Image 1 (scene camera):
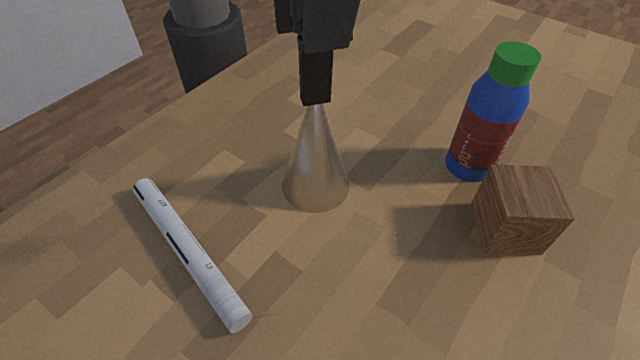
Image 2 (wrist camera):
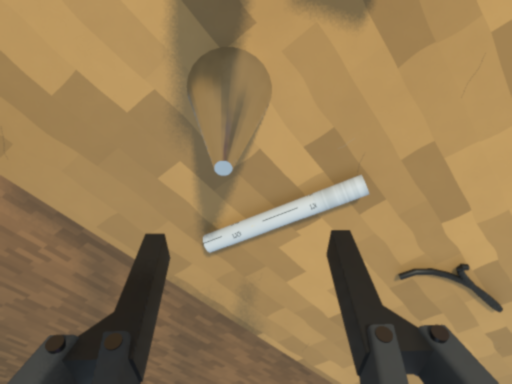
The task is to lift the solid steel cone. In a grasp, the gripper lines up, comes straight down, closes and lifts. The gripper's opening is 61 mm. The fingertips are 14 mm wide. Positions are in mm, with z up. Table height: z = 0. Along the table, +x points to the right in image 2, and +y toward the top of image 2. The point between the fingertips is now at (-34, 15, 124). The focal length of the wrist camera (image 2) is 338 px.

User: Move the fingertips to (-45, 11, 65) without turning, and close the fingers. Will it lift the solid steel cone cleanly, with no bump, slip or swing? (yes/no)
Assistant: no
